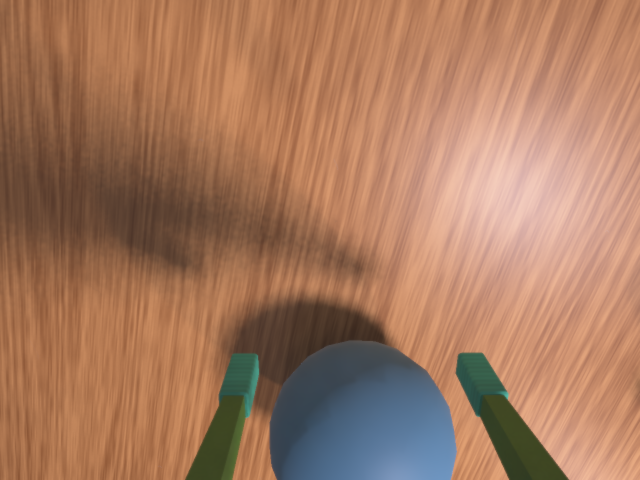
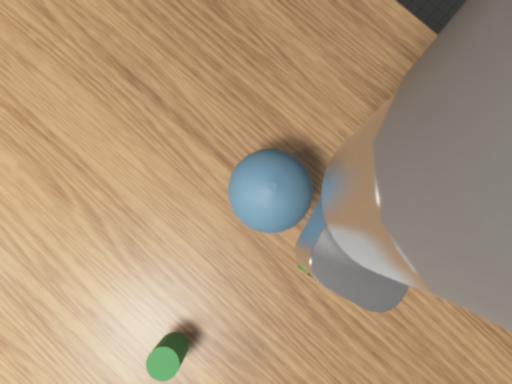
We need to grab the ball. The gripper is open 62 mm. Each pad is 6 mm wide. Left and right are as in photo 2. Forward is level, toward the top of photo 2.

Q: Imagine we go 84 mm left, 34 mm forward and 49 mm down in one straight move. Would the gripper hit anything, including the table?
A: Yes.
